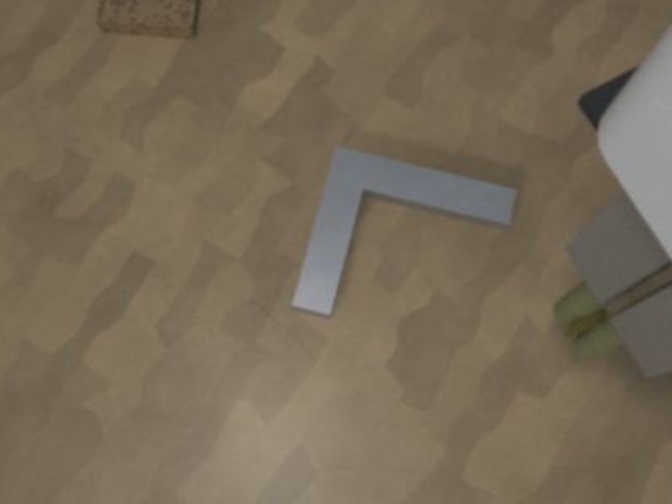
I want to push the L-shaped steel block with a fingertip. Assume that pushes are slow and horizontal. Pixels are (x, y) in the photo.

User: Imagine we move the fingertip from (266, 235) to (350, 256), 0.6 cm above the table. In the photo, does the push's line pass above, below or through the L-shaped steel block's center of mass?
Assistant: Below it

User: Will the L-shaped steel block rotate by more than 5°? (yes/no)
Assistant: yes
